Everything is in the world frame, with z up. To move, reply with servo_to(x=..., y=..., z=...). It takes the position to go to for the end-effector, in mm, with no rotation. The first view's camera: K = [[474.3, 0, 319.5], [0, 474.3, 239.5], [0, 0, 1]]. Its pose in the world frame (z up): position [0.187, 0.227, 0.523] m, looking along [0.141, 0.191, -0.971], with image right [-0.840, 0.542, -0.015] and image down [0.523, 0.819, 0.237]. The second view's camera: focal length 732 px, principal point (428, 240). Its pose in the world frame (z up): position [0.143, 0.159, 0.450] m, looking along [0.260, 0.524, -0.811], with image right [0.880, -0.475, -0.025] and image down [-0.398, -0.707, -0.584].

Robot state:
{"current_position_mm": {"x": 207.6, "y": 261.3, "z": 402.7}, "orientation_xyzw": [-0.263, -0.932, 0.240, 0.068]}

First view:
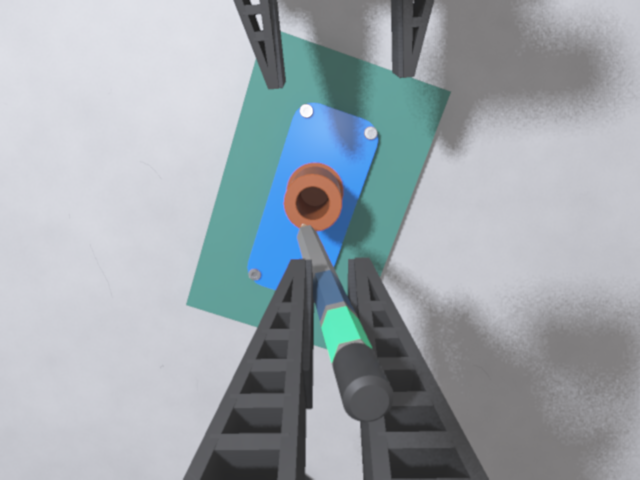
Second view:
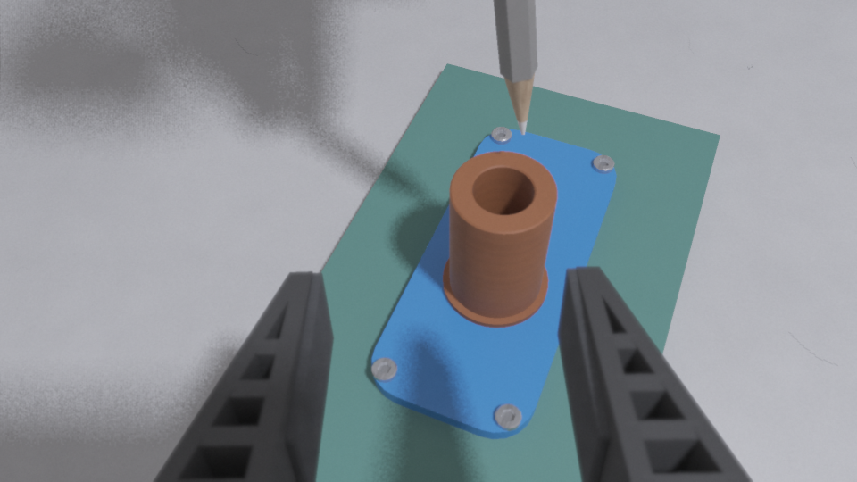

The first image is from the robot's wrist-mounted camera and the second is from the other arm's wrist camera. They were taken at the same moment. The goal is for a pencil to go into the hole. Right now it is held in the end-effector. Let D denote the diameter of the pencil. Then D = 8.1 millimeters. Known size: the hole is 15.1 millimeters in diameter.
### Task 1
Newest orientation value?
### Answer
[-0.263, -0.932, 0.240, 0.068]

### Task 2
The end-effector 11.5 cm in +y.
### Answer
servo_to(x=207.6, y=376.3, z=402.7)
